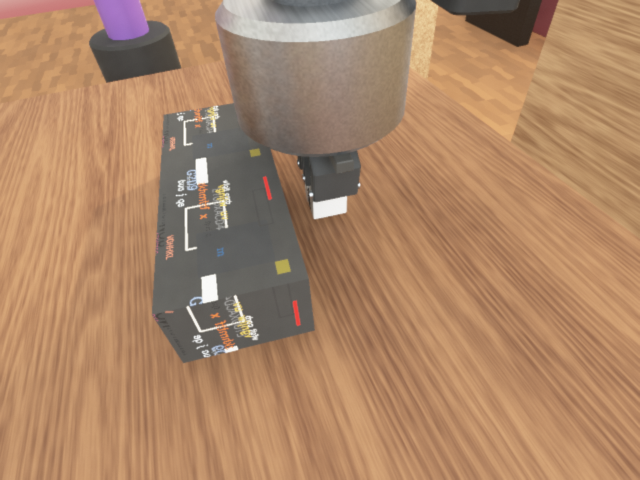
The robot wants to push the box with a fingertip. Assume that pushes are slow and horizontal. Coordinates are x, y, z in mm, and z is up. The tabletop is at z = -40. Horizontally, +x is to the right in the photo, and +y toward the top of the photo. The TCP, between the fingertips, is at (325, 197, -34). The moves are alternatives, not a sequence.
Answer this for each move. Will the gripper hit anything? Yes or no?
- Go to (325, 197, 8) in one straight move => No
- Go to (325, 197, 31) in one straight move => No
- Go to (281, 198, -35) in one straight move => Yes
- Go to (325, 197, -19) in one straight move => No
